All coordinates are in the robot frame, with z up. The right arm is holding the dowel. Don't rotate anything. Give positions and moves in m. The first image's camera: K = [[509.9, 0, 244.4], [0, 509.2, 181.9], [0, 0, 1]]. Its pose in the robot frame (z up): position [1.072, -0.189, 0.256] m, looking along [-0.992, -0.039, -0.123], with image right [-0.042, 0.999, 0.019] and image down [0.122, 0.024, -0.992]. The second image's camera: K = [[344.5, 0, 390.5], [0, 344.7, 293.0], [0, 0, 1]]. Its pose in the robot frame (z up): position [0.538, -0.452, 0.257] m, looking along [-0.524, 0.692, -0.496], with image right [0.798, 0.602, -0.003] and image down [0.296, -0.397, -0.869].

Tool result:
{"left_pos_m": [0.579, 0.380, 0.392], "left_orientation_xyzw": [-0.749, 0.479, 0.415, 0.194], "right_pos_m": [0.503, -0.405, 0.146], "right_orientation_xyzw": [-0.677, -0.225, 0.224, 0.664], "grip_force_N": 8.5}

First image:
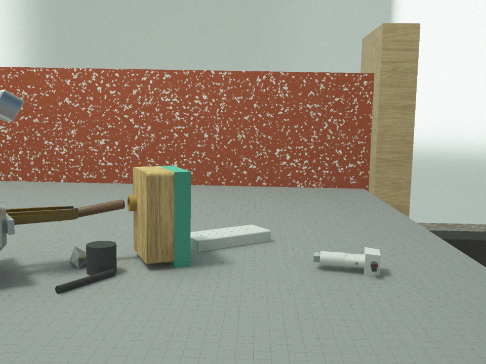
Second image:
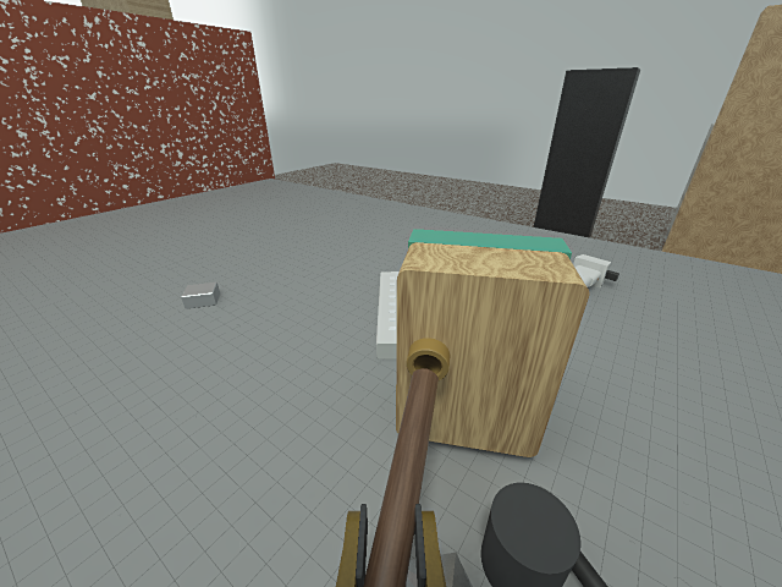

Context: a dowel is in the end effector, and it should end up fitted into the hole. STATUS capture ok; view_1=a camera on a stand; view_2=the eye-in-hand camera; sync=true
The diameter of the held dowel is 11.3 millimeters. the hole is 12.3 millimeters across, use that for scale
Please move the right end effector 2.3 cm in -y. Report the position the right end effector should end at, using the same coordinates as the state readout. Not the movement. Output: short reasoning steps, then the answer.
Now at [0.503, -0.405, 0.146]
Move by [0.000, -0.023, 0.000]
x: 0.503 + 0.000 = 0.503
y: -0.405 - 0.023 = -0.428
z: 0.146 + 0.000 = 0.146
Final answer: [0.503, -0.428, 0.146]
